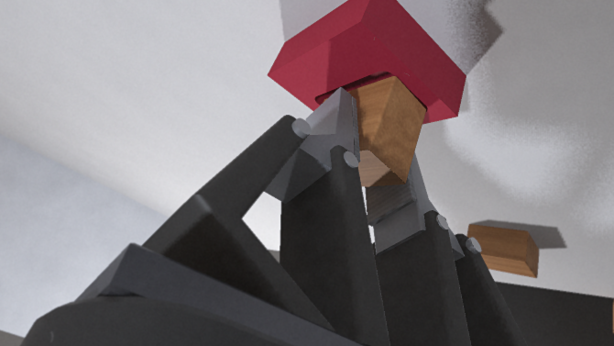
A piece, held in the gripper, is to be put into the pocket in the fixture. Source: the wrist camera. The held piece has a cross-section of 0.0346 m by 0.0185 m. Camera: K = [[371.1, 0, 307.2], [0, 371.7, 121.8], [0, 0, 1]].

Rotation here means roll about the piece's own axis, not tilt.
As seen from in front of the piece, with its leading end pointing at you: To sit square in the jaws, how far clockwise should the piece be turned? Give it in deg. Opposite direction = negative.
6

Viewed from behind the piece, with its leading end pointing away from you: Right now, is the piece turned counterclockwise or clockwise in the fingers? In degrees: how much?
6° clockwise

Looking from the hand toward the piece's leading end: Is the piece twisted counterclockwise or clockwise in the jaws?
Clockwise
